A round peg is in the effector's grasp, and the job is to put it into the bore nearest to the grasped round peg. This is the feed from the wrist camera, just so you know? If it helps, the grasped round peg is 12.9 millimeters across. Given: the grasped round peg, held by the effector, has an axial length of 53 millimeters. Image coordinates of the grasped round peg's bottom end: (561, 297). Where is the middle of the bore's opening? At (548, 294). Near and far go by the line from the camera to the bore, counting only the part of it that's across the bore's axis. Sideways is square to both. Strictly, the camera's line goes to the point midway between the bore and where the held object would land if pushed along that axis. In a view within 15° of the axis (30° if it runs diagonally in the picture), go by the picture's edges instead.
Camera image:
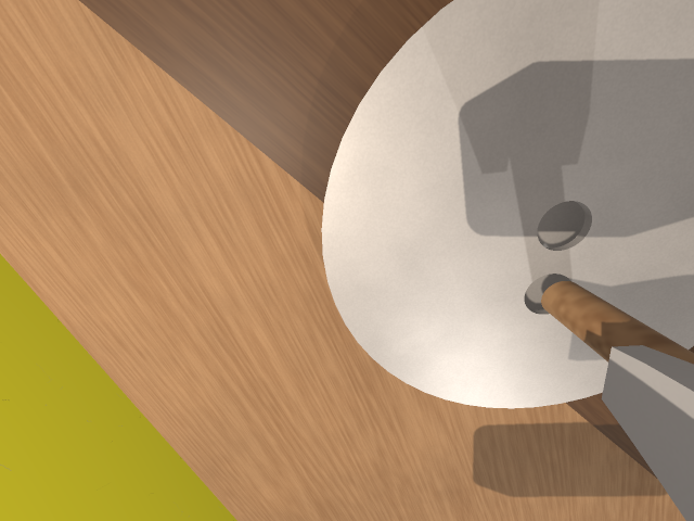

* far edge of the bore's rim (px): (564, 306)
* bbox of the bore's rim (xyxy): [524, 273, 573, 314]
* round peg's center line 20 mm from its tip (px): (612, 333)
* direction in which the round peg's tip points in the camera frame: [0.05, -0.36, 0.93]
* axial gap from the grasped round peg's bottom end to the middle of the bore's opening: 3.6 mm
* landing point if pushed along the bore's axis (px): (553, 292)

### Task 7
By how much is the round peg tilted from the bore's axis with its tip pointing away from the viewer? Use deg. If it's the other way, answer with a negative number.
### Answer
0

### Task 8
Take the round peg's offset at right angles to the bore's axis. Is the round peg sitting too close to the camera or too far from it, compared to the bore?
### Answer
Too far

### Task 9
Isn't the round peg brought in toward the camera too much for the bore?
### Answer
No
